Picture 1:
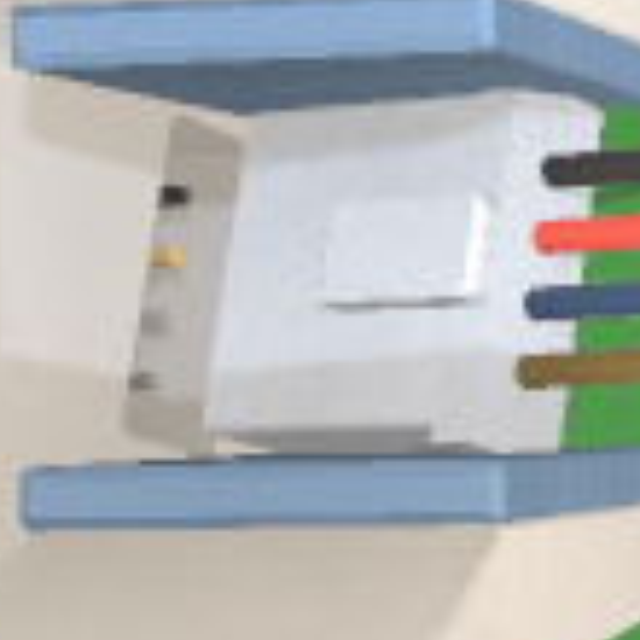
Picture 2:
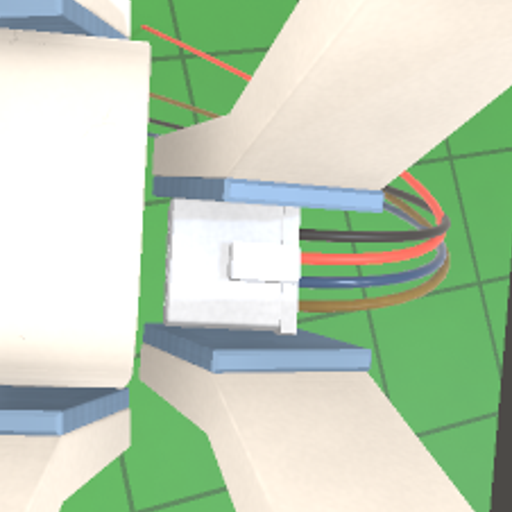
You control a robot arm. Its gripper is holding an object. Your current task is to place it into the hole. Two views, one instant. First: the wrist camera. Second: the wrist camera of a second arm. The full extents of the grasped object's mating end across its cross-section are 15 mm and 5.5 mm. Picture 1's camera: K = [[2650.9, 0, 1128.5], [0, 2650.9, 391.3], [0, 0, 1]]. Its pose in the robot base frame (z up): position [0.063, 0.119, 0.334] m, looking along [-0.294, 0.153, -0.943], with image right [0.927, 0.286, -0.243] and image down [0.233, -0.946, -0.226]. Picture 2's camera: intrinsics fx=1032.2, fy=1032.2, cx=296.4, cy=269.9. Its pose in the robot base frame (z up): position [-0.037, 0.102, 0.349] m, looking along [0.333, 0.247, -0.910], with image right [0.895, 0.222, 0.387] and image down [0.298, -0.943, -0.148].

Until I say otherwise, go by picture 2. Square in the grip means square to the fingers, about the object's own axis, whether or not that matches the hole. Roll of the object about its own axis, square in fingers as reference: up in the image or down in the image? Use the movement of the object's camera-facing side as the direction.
up
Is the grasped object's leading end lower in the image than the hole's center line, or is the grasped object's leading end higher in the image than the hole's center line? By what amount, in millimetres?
0.0 mm
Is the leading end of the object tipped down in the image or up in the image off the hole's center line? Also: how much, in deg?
0°
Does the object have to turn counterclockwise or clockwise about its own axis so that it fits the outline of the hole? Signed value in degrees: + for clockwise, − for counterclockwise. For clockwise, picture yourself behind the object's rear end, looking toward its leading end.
0
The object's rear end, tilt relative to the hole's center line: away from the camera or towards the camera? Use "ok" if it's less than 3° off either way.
ok
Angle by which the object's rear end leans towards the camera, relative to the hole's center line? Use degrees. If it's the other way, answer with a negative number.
0
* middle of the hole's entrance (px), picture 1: (193, 286)
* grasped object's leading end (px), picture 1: (264, 284)
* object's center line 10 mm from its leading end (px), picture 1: (436, 275)
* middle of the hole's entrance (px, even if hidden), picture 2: (131, 259)
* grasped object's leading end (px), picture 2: (167, 262)
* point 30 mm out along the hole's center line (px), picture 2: (373, 274)
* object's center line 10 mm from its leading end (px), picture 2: (249, 267)
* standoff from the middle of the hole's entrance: 4.2 mm
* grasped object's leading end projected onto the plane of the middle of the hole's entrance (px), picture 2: (131, 260)
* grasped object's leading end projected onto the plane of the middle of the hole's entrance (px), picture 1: (195, 287)
